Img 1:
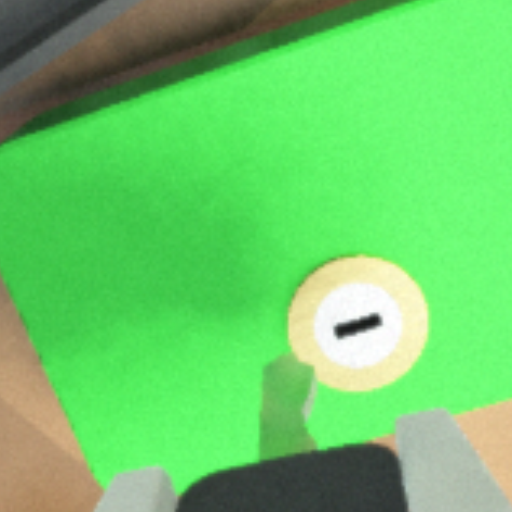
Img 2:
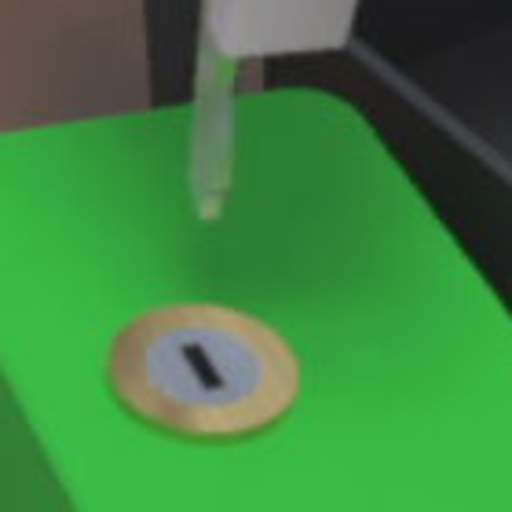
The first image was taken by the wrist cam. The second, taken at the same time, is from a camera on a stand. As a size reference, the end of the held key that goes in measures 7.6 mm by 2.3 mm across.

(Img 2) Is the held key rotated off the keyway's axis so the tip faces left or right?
Right
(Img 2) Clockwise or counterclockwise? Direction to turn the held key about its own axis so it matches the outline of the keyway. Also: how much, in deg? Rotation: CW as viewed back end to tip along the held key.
Counterclockwise, 5°
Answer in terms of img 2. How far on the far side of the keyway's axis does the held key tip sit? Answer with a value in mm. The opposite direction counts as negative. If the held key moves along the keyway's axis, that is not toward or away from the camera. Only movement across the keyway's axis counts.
10
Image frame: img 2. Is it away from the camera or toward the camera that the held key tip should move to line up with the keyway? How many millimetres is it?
Toward, 10 mm
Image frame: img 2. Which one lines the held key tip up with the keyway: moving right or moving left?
Right
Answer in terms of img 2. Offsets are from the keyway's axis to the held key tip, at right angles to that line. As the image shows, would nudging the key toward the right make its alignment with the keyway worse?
No
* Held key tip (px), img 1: (290, 360)
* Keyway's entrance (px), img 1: (357, 326)
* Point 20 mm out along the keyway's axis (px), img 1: (366, 374)
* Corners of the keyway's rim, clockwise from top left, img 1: (331, 325), (379, 310), (384, 326), (336, 341)
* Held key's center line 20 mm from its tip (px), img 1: (289, 424)
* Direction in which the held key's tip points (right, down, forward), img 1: [0.00, -0.52, 0.86]
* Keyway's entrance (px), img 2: (202, 366)
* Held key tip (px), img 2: (206, 212)
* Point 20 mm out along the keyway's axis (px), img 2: (222, 231)
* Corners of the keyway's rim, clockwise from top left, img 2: (177, 346), (199, 342), (226, 386), (204, 391)
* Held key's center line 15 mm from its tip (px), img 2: (215, 107)
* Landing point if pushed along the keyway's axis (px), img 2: (192, 306)
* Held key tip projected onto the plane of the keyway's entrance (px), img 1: (290, 326)
